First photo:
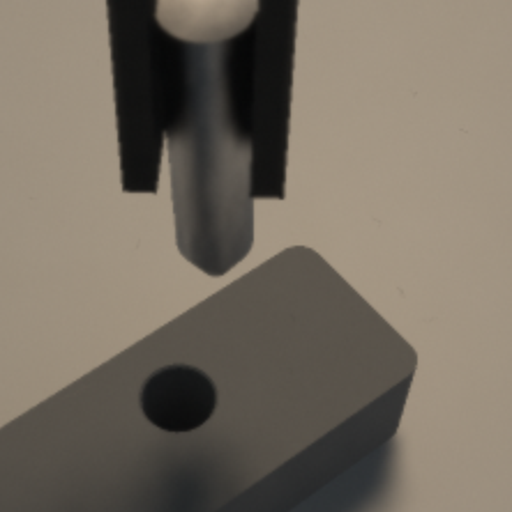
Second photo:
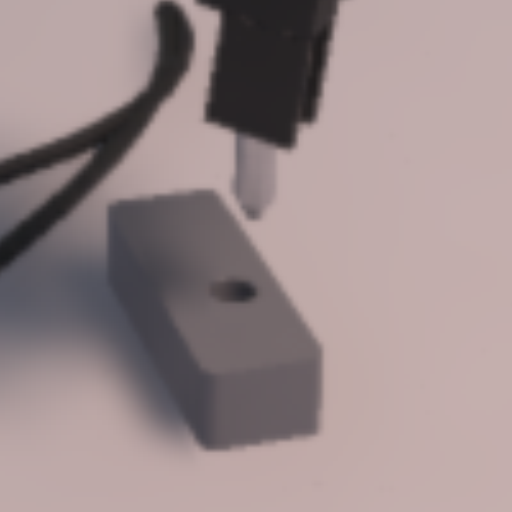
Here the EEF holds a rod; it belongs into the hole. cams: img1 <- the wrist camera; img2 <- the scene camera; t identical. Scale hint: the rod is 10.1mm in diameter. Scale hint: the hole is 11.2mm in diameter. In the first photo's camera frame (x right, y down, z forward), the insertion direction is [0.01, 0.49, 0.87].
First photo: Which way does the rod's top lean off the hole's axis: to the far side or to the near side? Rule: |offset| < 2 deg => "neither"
neither
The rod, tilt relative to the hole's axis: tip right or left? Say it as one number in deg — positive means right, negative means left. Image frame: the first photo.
+1.1
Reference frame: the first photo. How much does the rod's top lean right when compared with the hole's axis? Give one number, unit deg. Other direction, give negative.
-1.1
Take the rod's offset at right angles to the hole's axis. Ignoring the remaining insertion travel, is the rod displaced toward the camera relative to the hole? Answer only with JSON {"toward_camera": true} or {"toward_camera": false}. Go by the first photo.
{"toward_camera": false}
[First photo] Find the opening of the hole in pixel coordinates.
(178, 398)
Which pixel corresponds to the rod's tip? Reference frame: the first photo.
(215, 265)
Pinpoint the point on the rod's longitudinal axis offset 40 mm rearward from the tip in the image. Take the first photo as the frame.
(206, 34)
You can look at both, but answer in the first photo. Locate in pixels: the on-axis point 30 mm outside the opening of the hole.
(170, 282)
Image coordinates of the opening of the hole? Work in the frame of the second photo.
(232, 290)
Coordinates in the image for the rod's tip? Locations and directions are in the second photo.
(254, 216)
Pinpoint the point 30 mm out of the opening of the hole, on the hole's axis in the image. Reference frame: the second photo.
(236, 180)
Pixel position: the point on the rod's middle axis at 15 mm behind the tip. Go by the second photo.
(256, 159)
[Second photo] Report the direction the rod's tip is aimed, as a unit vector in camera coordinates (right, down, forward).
[-0.02, 0.96, 0.29]
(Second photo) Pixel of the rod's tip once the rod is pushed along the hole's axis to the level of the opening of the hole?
(251, 307)
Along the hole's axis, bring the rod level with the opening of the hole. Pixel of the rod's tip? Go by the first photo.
(216, 360)
